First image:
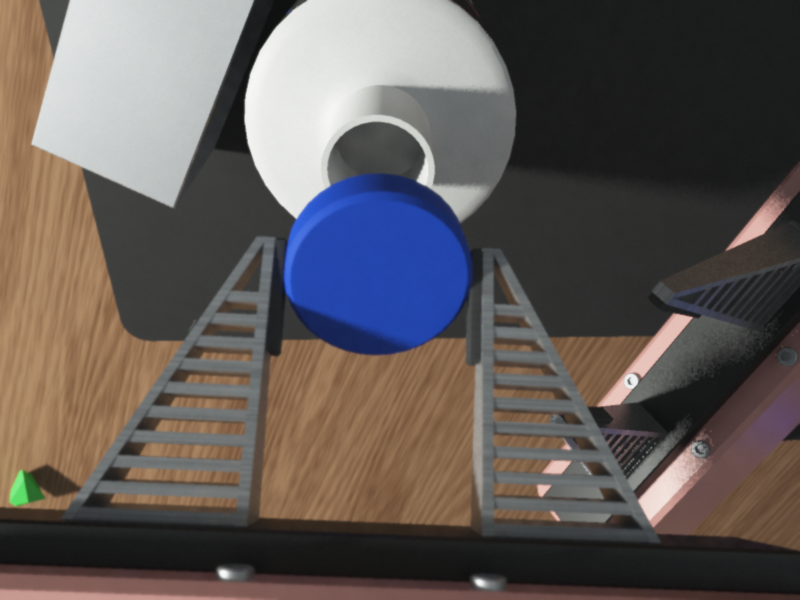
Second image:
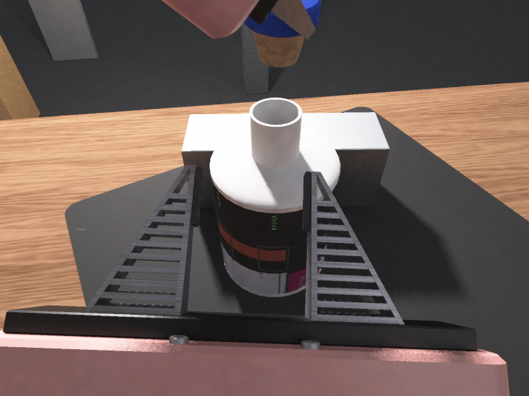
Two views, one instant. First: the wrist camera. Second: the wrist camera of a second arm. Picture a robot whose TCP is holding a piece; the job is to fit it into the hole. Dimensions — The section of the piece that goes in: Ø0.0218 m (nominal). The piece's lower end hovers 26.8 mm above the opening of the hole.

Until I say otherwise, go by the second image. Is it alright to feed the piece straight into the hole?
No. Swing the piece's tail end 4 degrees away from the camera, pivoting on its leading end. Move the piece 0.9 mm left and 0.7 mm toward the camera. Then guide it straight in.
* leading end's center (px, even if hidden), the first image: (373, 216)
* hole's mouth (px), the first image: (377, 171)
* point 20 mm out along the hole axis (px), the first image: (375, 207)
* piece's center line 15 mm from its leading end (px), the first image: (376, 253)
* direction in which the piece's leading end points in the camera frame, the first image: [-0.07, -0.52, 0.85]
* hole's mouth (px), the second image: (275, 111)
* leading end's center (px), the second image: (278, 57)
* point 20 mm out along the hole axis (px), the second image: (276, 72)
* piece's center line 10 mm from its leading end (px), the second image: (279, 34)
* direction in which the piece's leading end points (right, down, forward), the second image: [-0.02, 0.65, 0.76]
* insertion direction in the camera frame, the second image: [0.01, 0.70, 0.71]
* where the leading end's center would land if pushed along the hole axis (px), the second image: (277, 110)
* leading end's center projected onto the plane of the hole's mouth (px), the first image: (377, 166)
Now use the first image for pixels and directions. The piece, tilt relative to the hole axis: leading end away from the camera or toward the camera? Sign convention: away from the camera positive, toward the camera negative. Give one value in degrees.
0
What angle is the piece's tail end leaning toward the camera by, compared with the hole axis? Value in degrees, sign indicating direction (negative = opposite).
0
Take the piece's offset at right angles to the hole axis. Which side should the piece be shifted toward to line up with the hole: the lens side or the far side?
the far side
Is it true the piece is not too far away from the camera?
Yes
